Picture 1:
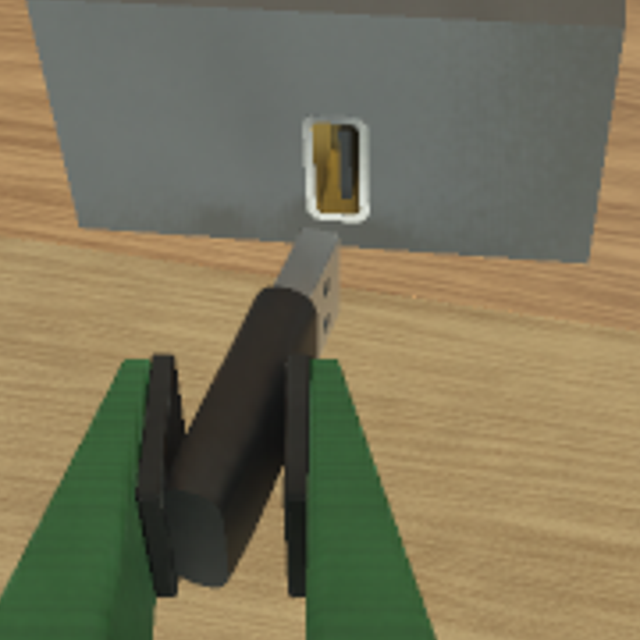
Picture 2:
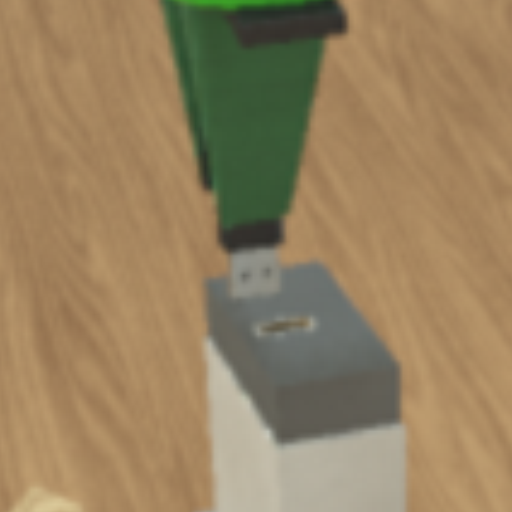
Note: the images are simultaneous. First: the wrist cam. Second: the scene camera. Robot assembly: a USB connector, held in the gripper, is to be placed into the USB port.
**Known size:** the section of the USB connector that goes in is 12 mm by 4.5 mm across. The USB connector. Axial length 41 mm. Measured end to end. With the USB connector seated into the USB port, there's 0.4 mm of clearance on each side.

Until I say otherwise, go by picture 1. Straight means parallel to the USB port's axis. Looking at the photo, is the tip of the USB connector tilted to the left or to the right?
To the right.
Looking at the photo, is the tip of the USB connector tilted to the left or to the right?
To the right.
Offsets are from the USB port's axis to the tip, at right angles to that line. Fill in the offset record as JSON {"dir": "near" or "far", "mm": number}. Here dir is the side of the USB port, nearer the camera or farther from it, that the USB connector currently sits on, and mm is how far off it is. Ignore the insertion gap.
{"dir": "far", "mm": 6.8}
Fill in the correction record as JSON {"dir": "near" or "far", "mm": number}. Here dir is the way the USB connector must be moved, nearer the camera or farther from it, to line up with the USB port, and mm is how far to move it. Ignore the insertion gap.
{"dir": "near", "mm": 6.8}
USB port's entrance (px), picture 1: (336, 170)
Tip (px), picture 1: (321, 270)
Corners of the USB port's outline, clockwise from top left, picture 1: (311, 122), (358, 124), (360, 215), (316, 212)
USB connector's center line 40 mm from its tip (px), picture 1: (196, 536)
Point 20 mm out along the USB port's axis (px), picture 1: (309, 287)
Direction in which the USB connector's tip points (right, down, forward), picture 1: [0.29, -0.73, 0.62]
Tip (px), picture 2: (255, 294)
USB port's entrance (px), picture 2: (284, 326)
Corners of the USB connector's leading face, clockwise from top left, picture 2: (229, 294), (277, 288), (281, 293), (234, 299)
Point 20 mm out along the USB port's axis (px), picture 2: (281, 252)
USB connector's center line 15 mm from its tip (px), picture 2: (251, 234)
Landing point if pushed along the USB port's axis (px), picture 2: (257, 329)
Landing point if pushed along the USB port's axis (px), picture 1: (333, 216)
